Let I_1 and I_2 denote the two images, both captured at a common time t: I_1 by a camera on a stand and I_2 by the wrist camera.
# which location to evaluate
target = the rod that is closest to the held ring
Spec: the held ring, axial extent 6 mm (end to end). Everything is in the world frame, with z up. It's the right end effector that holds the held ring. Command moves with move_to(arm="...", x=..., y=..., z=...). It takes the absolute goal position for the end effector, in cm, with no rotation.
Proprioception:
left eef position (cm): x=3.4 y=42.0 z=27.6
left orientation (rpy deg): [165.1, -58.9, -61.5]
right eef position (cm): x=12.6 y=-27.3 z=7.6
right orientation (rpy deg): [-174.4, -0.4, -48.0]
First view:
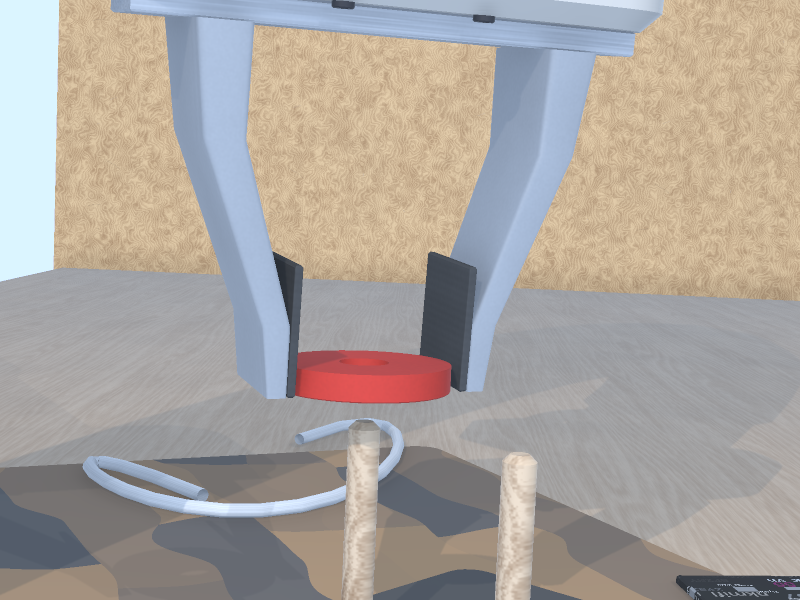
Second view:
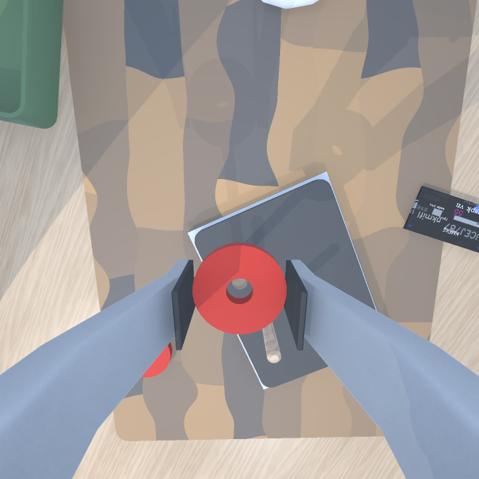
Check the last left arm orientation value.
[165.1, -58.9, -61.5]
